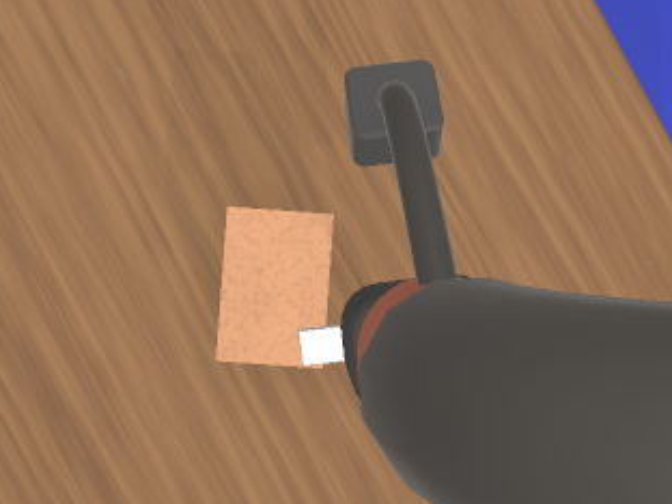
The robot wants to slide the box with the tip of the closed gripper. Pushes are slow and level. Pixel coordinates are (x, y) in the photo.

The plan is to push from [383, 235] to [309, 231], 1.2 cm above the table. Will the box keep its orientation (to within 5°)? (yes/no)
no

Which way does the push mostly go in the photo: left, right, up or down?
left
